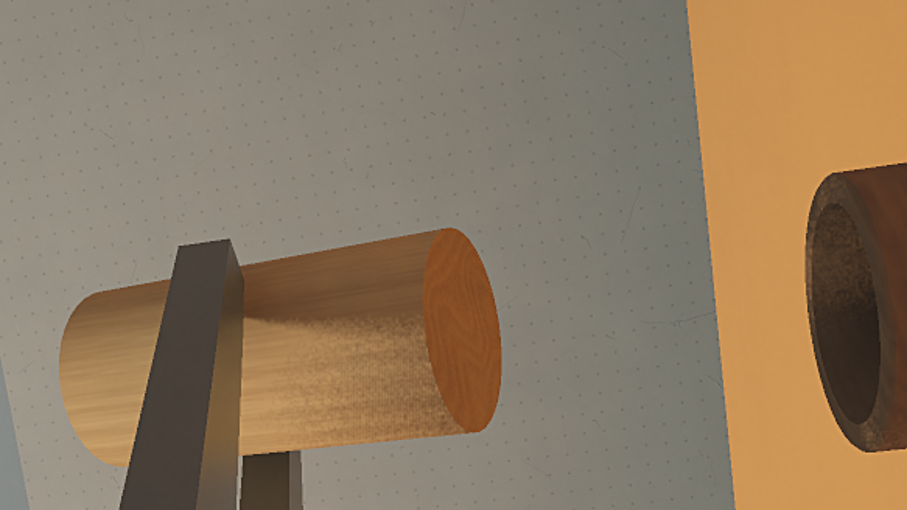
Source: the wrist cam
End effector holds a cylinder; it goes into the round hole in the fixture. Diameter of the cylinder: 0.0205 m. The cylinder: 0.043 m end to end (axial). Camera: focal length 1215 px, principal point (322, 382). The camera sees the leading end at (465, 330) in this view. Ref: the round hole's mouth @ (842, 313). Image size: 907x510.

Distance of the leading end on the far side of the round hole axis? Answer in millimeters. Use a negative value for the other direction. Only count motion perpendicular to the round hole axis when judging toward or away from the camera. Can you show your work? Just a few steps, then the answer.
Leading end at (465, 330), round hole at (842, 313)
Gap along the axis ≈ 34.9 mm
Pushed straight in, it lands at (831, 282)
Its miss has a component of 7.4 px farther from the camera
Scale that way ≈ 2.99 px/mm
Offset = 7.4 / 2.99 = 2.5 mm
So: 2.5
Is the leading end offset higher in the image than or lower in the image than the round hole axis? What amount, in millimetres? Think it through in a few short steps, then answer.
Leading end at (465, 330), round hole at (842, 313)
Gap along the axis ≈ 34.9 mm
Pushed straight in, it lands at (831, 282)
Its miss has a component of 32.7 px up in the image
Scale that way ≈ 10.63 px/mm
Offset = 32.7 / 10.63 = 3.1 mm
So: Higher, 3.1 mm
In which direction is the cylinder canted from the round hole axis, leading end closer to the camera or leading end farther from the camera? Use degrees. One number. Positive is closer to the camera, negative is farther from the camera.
20
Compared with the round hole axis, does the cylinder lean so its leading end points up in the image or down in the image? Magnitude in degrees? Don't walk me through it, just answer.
0°
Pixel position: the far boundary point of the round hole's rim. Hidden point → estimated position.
(814, 316)
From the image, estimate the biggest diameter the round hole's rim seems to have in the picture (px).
223 px
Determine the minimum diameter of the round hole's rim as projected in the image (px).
63 px
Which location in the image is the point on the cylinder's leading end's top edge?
(451, 227)
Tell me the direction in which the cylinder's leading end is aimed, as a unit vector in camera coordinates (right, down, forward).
[0.88, -0.11, -0.47]
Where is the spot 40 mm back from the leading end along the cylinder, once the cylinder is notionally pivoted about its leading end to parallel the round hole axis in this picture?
(80, 380)
